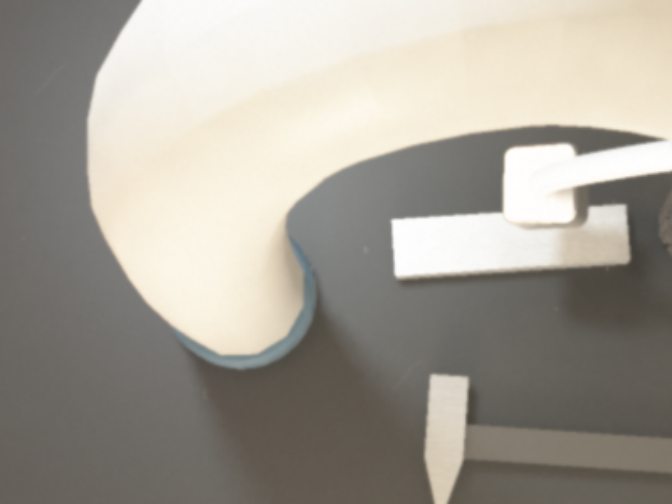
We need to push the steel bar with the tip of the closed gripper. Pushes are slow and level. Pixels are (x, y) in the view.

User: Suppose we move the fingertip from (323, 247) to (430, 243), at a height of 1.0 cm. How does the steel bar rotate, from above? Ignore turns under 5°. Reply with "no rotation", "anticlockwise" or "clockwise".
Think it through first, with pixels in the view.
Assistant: In the view, it goes mostly right.
The center of mass is at (510, 242).
The push's line passes through the center of mass.
Pushing right, through the center of mass, slides it with almost no turn.
Answer: no rotation
